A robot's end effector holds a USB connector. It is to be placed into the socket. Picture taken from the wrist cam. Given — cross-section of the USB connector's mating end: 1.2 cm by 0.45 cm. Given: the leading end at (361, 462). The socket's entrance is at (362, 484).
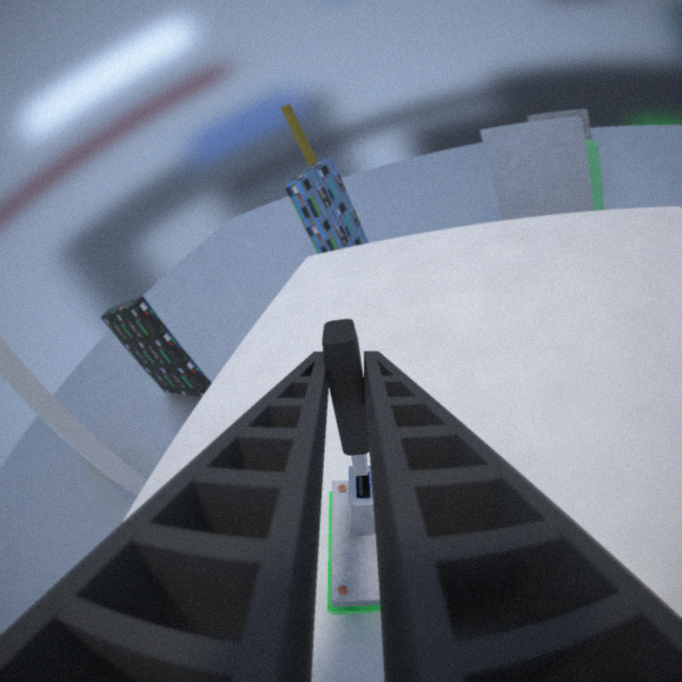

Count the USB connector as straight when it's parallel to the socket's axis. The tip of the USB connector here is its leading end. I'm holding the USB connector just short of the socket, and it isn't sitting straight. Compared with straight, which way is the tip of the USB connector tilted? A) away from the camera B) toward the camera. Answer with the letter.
B

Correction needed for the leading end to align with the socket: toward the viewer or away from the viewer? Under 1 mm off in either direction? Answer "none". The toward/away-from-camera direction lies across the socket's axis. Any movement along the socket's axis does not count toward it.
away

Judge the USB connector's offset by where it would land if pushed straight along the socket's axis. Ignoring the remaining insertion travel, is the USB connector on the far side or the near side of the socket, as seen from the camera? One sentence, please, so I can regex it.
It is on the near side.

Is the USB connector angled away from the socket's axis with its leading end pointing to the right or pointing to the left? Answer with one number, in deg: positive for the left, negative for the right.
-8

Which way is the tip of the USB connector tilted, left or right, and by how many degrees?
Right, 8 degrees
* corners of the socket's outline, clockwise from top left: (356, 472), (368, 472), (369, 497), (357, 497)
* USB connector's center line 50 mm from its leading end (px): (339, 338)
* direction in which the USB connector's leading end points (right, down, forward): [0.15, 0.86, 0.49]
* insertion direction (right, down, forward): [0.02, 0.79, 0.61]
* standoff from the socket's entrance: 28 mm
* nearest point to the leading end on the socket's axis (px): (365, 447)
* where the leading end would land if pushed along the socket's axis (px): (359, 498)
